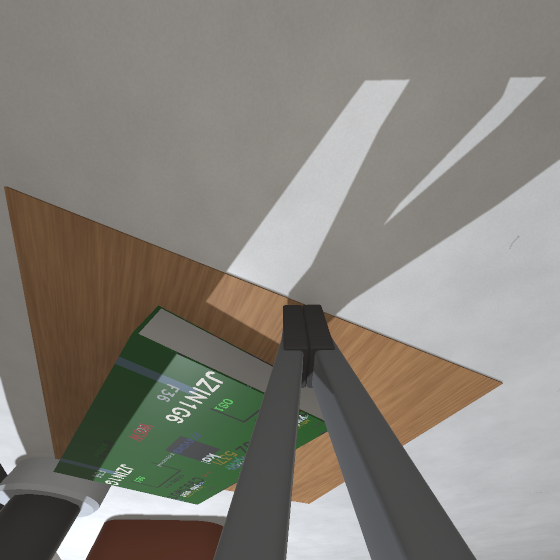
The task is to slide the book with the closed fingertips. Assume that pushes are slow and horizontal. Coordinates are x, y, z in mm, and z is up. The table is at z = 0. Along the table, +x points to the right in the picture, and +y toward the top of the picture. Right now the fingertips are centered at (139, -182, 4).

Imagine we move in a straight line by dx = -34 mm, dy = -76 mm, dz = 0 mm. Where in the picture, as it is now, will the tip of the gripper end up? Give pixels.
(247, 407)

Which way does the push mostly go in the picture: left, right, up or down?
down

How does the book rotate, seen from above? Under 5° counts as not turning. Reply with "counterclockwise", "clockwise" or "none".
clockwise
